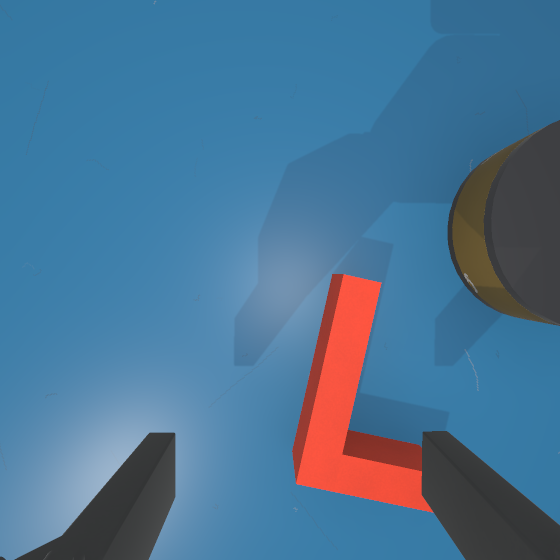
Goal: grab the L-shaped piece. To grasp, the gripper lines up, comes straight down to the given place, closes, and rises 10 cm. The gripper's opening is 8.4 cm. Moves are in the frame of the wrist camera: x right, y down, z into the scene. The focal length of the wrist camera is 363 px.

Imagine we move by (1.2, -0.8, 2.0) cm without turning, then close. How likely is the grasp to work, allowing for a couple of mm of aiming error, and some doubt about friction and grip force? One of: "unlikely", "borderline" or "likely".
unlikely

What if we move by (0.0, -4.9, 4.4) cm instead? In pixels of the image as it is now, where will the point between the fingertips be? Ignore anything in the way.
(294, 310)
